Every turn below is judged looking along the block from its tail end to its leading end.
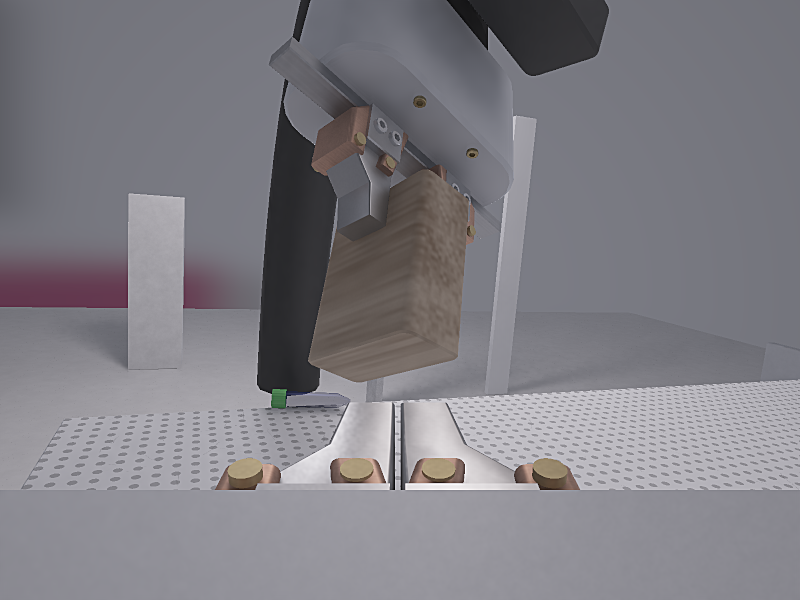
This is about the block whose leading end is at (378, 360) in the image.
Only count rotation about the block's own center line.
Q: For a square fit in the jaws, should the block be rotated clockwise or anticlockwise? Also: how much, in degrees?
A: anticlockwise, 4°
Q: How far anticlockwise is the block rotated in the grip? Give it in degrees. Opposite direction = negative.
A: -4
